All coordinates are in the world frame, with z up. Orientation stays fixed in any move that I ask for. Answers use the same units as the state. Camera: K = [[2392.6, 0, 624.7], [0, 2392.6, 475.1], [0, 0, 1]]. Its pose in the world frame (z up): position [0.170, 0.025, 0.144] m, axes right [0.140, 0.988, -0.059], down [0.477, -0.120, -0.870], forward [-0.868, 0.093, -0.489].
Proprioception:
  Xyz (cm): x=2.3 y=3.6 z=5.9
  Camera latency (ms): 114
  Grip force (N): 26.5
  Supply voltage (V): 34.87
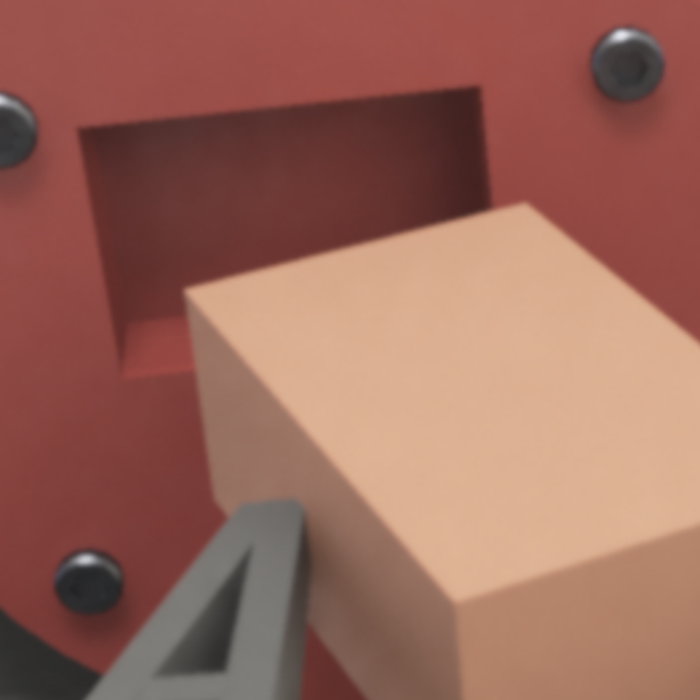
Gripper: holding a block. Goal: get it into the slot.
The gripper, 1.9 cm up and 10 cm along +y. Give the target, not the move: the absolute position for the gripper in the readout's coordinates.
x=2.3 y=13.6 z=7.8

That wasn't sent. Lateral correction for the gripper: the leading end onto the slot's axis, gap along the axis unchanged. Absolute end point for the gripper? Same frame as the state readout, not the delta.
x=2.3 y=3.1 z=6.3
